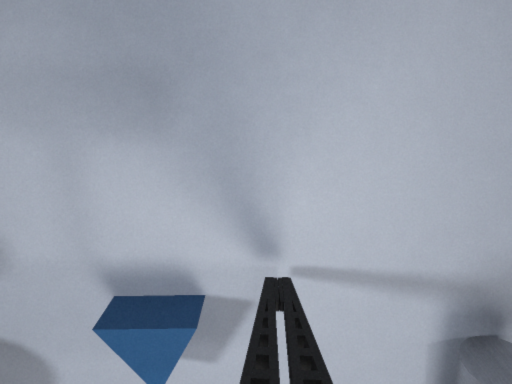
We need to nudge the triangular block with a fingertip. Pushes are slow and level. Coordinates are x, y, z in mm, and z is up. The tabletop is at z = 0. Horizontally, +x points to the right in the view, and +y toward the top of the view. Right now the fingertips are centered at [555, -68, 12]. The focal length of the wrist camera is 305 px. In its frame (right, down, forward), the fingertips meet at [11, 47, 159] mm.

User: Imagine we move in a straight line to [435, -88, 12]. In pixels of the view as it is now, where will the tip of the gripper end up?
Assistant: [59, 310]

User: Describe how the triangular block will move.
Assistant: It slides along with almost no turn.
